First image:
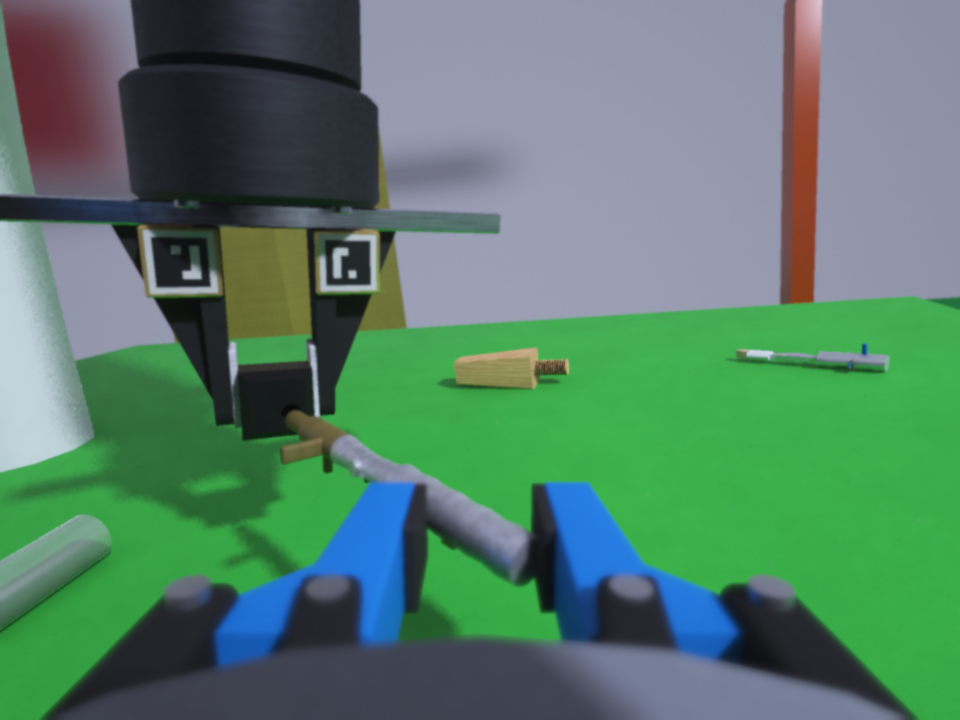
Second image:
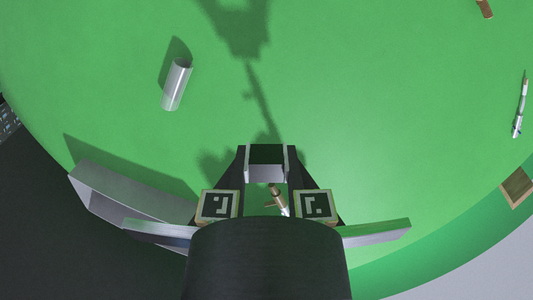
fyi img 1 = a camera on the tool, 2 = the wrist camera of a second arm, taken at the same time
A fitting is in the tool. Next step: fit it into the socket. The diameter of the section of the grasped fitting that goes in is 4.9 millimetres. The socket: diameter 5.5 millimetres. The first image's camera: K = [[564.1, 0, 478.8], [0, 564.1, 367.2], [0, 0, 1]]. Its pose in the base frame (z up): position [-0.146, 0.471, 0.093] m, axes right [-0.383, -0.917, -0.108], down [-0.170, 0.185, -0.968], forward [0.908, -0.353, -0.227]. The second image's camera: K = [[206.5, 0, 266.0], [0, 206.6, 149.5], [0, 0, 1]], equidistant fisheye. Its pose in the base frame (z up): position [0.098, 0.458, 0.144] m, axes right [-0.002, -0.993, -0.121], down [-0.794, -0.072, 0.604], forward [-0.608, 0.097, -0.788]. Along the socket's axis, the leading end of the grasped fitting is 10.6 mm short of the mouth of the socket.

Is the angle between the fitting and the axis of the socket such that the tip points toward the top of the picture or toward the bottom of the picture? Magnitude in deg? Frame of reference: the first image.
Up, 4.6°

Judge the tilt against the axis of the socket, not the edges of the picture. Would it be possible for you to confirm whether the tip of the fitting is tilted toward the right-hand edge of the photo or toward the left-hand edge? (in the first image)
It is tilted toward the left-hand edge.

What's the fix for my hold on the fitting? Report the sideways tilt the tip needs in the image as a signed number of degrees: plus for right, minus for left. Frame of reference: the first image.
19.9°

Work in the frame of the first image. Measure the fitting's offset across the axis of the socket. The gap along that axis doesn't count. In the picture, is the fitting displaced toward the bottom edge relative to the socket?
No

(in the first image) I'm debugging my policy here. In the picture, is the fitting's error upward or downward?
Upward
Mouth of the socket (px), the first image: (291, 414)
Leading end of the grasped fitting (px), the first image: (294, 419)
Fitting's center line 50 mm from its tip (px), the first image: (409, 489)
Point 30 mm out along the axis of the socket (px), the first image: (302, 445)
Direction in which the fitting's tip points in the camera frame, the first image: [-0.67, -0.20, 0.71]
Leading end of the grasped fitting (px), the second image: (271, 184)
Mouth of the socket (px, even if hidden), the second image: (271, 171)
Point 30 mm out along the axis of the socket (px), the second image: (270, 202)
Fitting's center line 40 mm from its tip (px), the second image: (287, 213)
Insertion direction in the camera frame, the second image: [0.00, -0.80, -0.60]
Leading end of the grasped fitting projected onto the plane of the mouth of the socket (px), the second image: (271, 172)
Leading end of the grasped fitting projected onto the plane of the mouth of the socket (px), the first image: (291, 410)
